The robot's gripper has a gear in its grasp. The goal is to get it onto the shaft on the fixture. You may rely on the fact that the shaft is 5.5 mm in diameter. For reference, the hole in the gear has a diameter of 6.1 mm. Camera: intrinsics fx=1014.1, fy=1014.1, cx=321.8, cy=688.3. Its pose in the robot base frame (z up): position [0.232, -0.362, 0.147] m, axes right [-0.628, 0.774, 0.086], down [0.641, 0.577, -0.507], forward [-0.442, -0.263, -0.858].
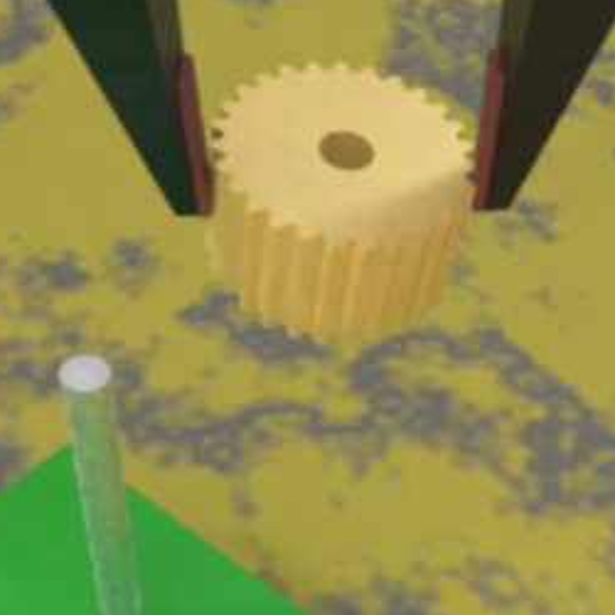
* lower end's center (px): (330, 253)
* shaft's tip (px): (85, 373)
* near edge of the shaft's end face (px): (84, 391)
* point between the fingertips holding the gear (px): (341, 201)
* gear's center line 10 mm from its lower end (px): (341, 180)
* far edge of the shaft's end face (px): (87, 355)
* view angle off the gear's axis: 49°
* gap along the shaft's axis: 2 mm
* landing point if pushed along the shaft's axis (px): (328, 265)

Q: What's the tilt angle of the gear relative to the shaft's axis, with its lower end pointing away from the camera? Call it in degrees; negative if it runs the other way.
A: 6

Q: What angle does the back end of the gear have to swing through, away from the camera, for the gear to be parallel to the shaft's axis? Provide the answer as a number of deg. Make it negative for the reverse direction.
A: 6

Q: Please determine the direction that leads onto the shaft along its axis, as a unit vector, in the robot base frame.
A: [0.00, 0.00, -1.00]

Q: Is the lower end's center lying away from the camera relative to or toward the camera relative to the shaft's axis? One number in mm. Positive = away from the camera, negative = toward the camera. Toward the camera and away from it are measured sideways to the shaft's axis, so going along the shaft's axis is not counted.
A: 19

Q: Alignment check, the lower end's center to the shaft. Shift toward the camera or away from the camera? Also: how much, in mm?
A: toward, 19 mm

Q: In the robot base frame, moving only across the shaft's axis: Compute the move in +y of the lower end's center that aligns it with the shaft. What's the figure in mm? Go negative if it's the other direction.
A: -7

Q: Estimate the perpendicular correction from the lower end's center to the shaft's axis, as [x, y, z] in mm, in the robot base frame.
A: [32.9, -7.3, 0.0]

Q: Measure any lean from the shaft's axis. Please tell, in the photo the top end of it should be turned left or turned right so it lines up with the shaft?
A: left

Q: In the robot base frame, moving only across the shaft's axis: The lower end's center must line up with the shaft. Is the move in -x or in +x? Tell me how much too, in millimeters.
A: +x, 33 mm
